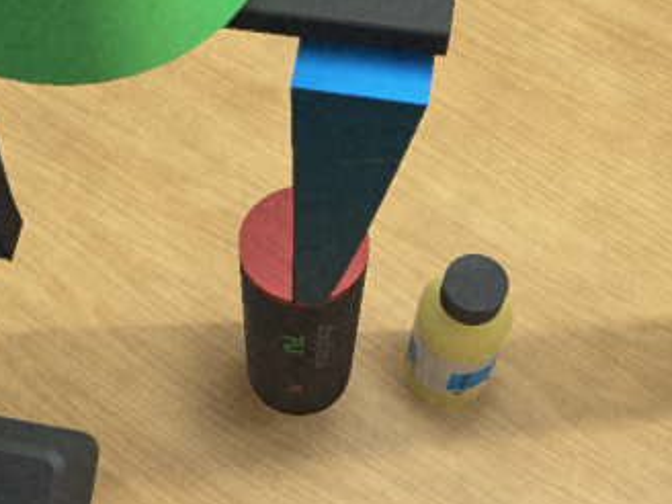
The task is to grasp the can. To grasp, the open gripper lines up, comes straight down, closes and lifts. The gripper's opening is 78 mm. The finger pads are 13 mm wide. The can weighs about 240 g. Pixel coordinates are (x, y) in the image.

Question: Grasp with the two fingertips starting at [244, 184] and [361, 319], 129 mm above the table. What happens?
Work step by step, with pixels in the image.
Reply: Way in: clear.
The fingers overlap it by 5 mm from their tips.
Width at the pads: 52 mm
Once gripped, the pads press on it head-on.
Weight: about 240 g
Center of mass: [301, 312], 2 mm horizontally from the middle of where it's gripped
The pads can hold that.
Answer: It's held firmly, and lifts cleanly.
